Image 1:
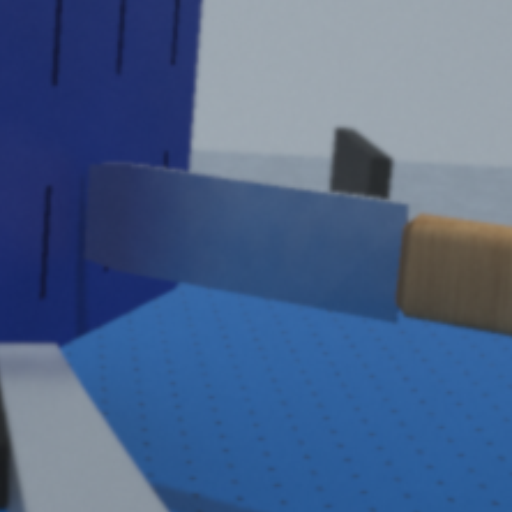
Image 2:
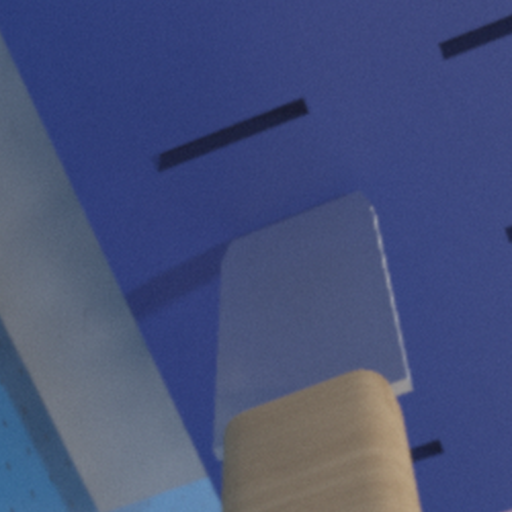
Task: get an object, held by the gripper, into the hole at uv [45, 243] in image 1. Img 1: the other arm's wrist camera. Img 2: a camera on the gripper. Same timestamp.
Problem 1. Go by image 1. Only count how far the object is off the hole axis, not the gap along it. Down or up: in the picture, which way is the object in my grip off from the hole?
up
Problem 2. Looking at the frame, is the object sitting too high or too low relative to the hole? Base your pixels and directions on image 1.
Too high
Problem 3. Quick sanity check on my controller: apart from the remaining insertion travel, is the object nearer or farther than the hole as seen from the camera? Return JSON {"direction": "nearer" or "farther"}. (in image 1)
{"direction": "farther"}
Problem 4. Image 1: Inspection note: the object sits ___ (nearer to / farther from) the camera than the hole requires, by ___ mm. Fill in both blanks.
Farther from, 13.1 mm
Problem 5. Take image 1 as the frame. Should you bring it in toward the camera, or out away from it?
In toward the camera
